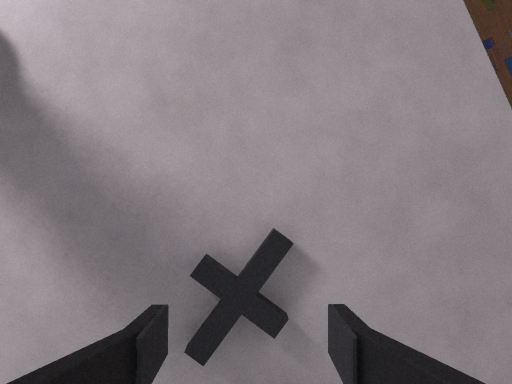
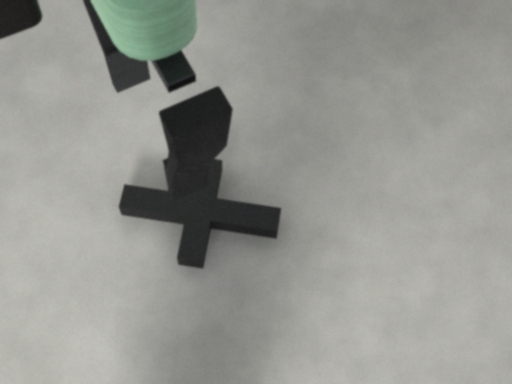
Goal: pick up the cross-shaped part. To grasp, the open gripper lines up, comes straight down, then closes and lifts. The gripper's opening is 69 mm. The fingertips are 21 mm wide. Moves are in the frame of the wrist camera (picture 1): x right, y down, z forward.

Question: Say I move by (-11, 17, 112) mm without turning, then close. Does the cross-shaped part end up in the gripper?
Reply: Yes.
